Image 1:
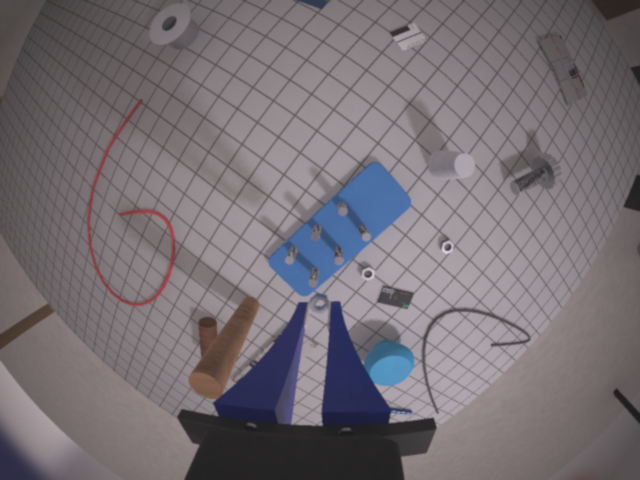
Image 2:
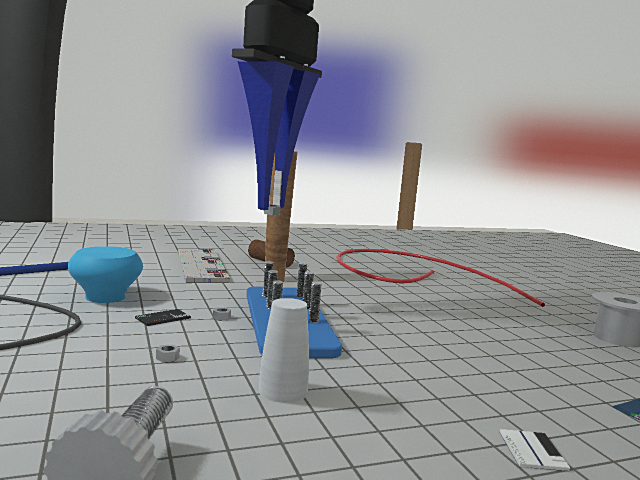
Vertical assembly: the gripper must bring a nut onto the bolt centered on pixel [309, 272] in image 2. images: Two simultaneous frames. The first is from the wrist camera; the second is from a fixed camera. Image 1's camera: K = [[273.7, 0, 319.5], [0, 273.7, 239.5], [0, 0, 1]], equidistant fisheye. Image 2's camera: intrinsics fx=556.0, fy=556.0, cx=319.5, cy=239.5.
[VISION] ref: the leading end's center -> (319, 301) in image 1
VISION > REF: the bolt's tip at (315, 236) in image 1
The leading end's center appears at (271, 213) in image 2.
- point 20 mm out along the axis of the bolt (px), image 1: (313, 243)
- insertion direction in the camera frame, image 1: [0.05, -0.26, 0.96]
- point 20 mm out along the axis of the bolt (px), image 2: (311, 248)
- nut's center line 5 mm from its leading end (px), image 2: (272, 207)
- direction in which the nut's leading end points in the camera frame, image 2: [-0.08, 0.97, 0.24]
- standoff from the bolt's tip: 43.4 mm
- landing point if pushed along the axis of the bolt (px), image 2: (268, 264)
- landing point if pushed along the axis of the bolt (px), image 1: (321, 278)
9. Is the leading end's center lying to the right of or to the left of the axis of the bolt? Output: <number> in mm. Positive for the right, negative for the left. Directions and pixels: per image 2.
-34.6
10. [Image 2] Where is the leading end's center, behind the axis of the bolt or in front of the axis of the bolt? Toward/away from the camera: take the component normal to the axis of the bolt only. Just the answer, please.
behind
